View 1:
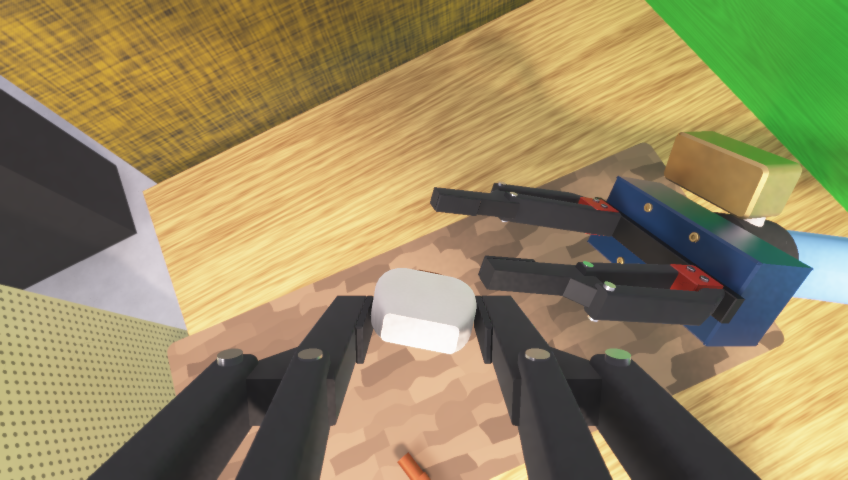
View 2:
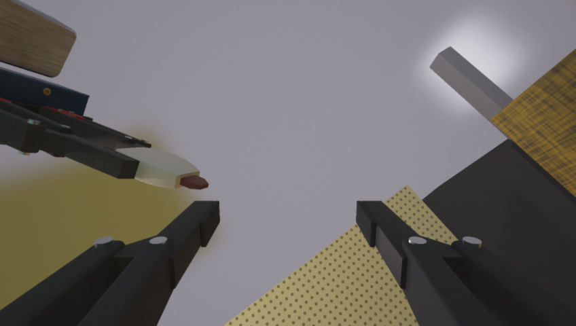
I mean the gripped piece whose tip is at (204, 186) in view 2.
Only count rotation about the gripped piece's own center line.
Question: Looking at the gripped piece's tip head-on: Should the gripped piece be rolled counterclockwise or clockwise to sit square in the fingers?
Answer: Clockwise
